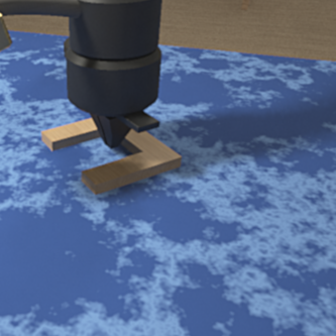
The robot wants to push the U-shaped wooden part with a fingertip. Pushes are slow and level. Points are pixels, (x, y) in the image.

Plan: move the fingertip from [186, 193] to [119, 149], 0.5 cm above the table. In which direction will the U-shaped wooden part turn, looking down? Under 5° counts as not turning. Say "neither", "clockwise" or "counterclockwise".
neither
